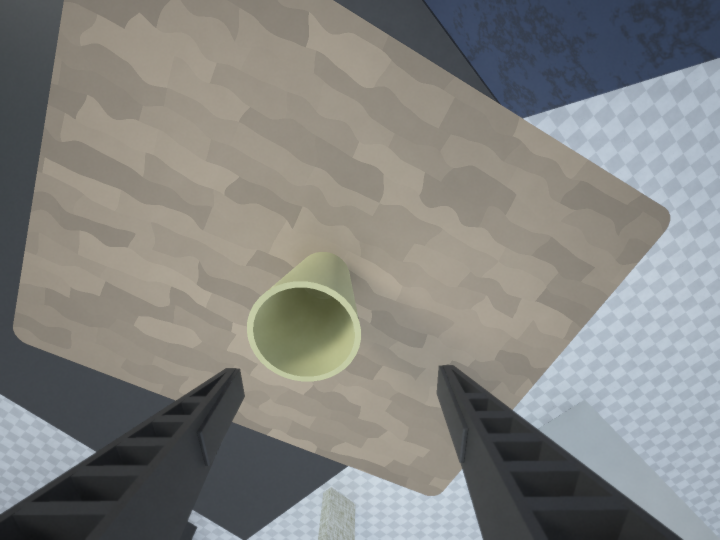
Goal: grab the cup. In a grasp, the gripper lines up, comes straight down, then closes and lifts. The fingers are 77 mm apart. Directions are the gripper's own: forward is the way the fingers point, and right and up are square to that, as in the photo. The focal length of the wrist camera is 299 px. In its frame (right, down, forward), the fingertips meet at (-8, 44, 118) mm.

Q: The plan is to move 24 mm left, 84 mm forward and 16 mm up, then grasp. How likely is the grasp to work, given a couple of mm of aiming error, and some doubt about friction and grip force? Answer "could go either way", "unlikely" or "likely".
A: could go either way

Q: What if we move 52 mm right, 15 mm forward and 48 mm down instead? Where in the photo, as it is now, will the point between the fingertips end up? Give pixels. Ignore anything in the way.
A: (450, 439)

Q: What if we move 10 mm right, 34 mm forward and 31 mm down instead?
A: (365, 384)
